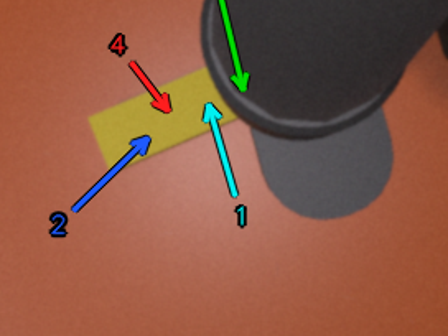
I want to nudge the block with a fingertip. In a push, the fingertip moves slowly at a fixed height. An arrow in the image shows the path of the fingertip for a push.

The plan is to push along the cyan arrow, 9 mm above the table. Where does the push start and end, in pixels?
From (234, 194) to (208, 105)

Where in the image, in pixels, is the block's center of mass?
(171, 115)

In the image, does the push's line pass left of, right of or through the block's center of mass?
Right of it

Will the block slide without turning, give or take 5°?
No.
